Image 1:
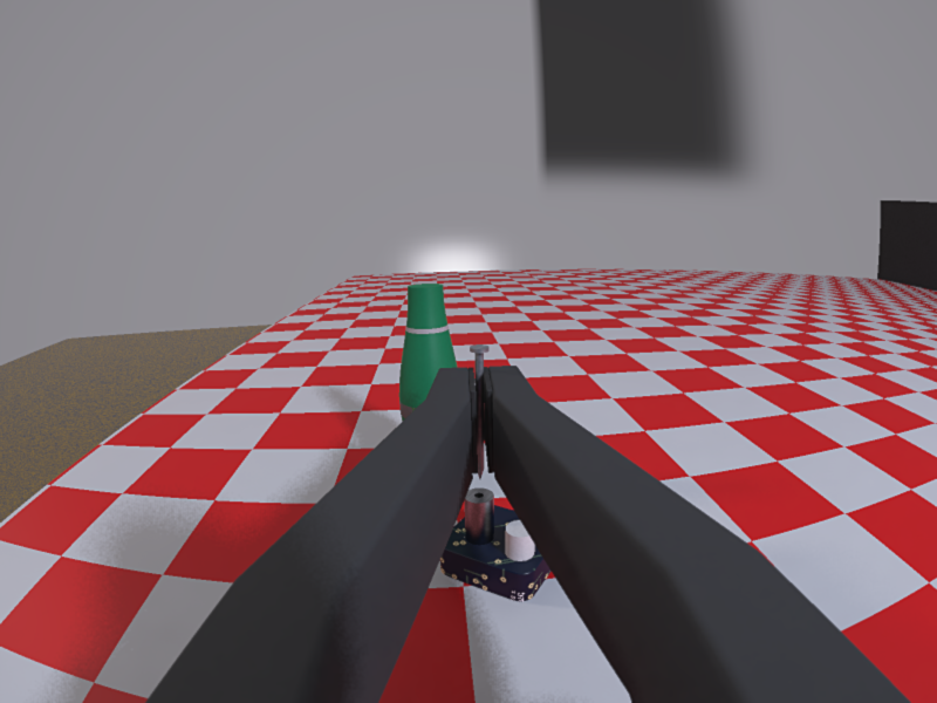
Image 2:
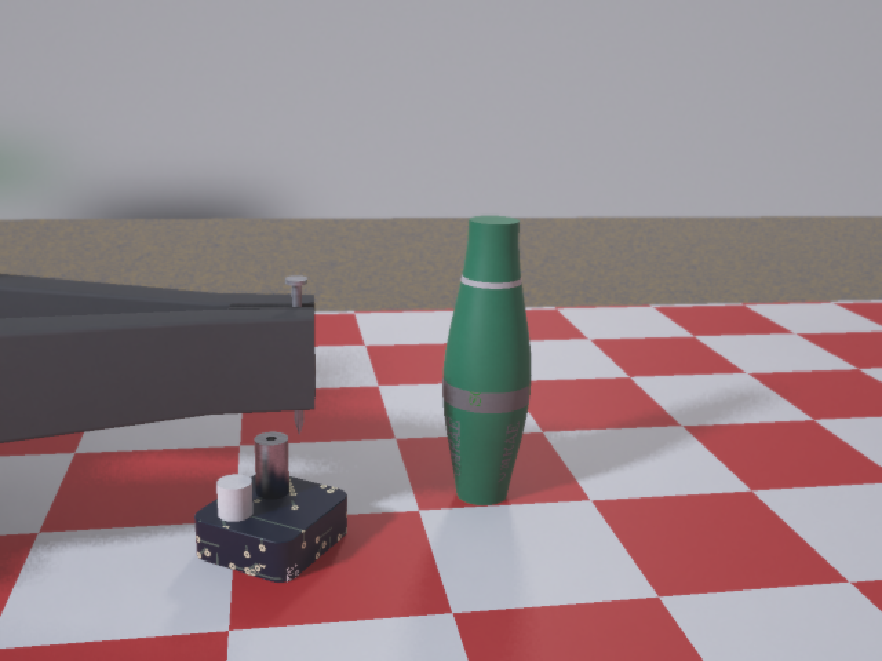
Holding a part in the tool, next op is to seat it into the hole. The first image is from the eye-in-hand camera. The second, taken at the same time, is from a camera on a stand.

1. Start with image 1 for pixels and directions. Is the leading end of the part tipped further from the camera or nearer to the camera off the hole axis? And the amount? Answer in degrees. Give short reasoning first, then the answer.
Leading end at (480, 479)
30 mm back along its center line: (479, 375)
If it were straight, that would be at (478, 375)
The difference has a component of 0.0 px further from the camera
At about 1.18 px/mm, that's 0.0 / 1.18 = 0.0 mm
Its top leans asin(0.0 / 30) = 0° that way
Answer: 0 deg
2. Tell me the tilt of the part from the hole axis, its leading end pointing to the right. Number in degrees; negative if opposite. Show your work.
Leading end at (480, 479)
30 mm back along its center line: (479, 375)
If it were straight, that would be at (478, 375)
The difference has a component of 1.2 px to the right
At about 3.95 px/mm, that's 1.2 / 3.95 = 0.3 mm
Its top leans asin(0.3 / 30) = 1° that way, so its leading end points to the left
Answer: -1
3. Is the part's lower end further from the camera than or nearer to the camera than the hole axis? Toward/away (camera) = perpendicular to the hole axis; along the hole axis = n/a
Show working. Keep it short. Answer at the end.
Image 1: leading end at (480, 479), hole at (479, 495)
Image 2: leading end at (299, 434), hole at (271, 438)
Let g be the gap along the axis, d the offset away from image 1's camera, and s the offset to the right in image 1
s ≈ 0.4 mm
In image 1 it looks 4.5 mm out along the axis: 0.85 g + 0.52 d = 4.5
In image 2 it looks 6.5 mm across the axis (right is positive): 1.0 d - 0.09 s = 6.5
Solving: g = 1.3 mm, d = 6.5 mm
Answer: Further
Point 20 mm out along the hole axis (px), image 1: (477, 426)
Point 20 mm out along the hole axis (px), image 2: (268, 357)
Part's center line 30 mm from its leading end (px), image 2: (297, 310)
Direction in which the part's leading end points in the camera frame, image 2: [-0.03, 0.95, 0.32]
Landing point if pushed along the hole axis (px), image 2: (299, 438)
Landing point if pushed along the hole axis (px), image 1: (480, 482)
